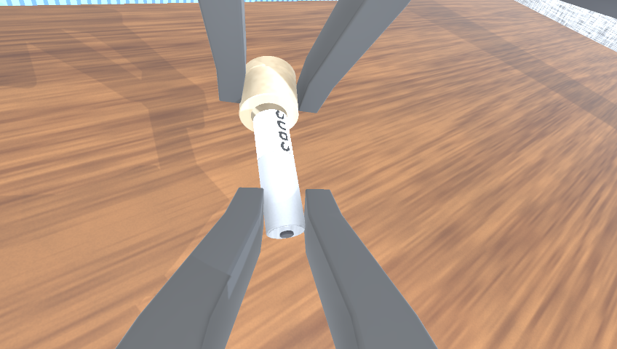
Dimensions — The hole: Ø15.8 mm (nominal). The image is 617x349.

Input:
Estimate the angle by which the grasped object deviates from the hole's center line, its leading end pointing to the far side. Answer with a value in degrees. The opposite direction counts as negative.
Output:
-6

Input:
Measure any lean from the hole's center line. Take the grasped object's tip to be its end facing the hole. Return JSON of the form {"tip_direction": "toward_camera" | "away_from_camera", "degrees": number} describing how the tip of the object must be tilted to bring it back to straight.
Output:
{"tip_direction": "away_from_camera", "degrees": 6}

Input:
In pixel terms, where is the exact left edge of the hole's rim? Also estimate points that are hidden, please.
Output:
(250, 116)

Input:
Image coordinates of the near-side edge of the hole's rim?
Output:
(268, 103)

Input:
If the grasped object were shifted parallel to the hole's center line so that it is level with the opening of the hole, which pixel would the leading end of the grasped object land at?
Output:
(269, 110)

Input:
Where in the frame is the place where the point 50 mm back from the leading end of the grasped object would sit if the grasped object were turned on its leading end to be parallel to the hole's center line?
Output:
(271, 228)

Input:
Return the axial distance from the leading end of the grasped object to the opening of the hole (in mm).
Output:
5.1 mm

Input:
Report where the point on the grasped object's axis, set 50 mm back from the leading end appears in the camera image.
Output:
(286, 232)

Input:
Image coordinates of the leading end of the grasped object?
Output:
(270, 119)

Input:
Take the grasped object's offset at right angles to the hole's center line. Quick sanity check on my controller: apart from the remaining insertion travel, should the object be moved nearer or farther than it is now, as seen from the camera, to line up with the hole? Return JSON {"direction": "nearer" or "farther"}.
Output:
{"direction": "farther"}

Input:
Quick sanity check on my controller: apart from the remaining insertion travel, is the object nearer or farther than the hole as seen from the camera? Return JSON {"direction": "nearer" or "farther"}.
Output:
{"direction": "nearer"}

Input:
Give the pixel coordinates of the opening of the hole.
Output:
(269, 116)

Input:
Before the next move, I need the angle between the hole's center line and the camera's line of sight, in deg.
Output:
46°

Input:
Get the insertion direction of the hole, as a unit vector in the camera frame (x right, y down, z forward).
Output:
[-0.07, -0.83, 0.56]

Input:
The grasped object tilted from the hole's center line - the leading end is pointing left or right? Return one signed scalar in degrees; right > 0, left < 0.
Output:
-6

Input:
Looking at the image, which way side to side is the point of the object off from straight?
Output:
Left

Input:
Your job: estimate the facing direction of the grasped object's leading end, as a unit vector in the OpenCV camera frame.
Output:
[-0.17, -0.87, 0.46]
